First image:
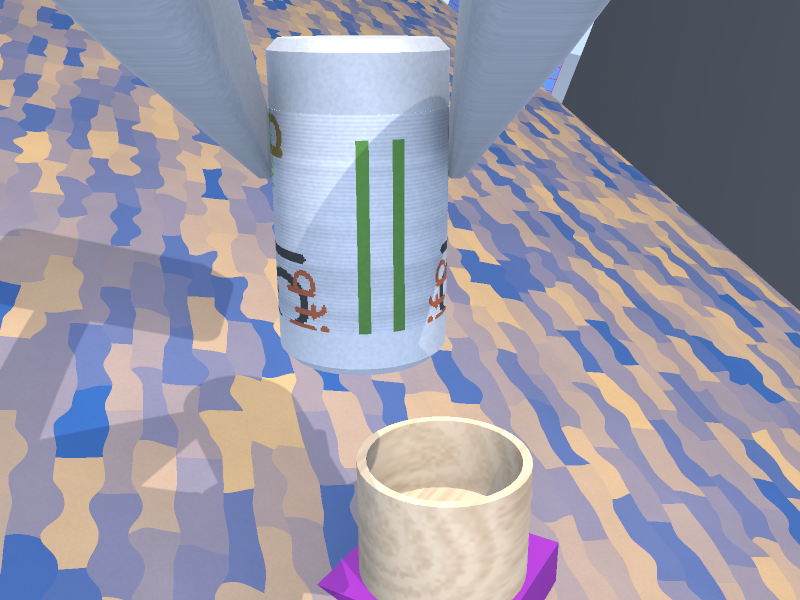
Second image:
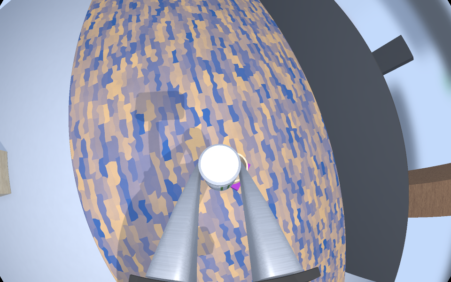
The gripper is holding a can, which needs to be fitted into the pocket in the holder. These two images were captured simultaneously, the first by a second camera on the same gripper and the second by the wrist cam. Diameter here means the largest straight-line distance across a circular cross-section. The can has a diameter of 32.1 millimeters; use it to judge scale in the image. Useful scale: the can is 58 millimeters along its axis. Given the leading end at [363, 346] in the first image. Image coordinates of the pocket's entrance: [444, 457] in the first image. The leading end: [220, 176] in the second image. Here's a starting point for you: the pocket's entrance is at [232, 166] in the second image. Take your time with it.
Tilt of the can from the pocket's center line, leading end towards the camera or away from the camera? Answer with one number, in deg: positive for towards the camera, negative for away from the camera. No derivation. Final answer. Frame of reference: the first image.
+1
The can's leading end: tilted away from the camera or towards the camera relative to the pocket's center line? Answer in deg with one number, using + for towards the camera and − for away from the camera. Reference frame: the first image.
+1
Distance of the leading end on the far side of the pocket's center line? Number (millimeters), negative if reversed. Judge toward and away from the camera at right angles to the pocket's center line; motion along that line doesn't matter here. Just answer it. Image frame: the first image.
-17.7
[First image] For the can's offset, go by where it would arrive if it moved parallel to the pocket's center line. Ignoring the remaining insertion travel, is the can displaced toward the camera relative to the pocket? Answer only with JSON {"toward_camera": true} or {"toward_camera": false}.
{"toward_camera": true}
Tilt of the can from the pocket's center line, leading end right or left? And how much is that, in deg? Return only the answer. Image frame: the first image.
0 degrees
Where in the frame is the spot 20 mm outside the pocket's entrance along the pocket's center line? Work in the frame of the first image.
[445, 378]
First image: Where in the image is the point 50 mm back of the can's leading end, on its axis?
[359, 84]
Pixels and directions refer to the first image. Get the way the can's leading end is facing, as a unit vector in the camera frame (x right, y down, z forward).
[0.00, 0.95, 0.32]
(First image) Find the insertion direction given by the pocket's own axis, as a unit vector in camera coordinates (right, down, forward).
[0.00, 0.94, 0.34]
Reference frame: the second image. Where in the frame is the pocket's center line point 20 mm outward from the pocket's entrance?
[234, 163]
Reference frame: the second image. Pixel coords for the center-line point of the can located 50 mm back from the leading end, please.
[219, 165]
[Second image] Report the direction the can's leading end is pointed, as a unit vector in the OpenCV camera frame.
[-0.03, 0.38, 0.93]
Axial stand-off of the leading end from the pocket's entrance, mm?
35.3 mm
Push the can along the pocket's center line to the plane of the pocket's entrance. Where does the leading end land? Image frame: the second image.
[220, 180]
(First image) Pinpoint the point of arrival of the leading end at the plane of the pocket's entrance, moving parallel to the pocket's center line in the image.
[366, 500]
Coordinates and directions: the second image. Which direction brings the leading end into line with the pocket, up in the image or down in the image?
up
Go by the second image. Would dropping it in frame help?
No
